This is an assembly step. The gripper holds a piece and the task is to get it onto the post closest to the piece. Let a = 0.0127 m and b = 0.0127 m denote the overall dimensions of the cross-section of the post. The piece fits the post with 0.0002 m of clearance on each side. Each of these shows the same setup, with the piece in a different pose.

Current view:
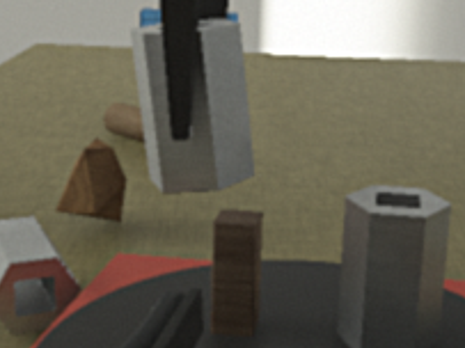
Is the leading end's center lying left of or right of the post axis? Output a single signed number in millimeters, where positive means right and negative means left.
-10.7
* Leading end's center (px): [202, 178]

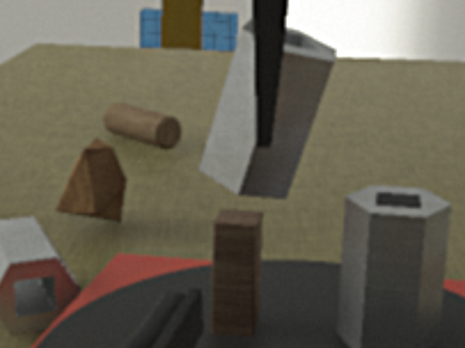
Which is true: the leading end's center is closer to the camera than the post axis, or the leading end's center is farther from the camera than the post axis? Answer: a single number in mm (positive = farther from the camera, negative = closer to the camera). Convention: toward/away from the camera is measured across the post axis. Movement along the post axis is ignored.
7.0
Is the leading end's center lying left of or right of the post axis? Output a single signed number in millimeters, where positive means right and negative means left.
2.1
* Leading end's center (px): [246, 175]

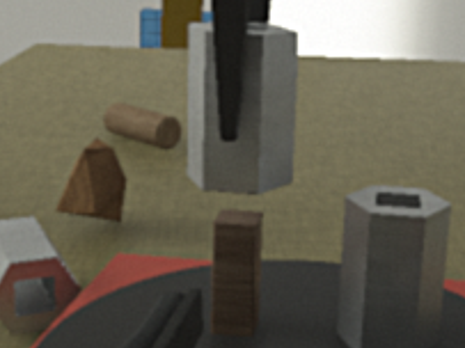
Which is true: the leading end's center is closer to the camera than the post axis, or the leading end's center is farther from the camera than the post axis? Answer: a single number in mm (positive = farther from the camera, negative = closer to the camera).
0.0
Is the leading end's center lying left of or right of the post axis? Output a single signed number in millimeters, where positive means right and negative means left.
0.0
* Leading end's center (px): [239, 179]
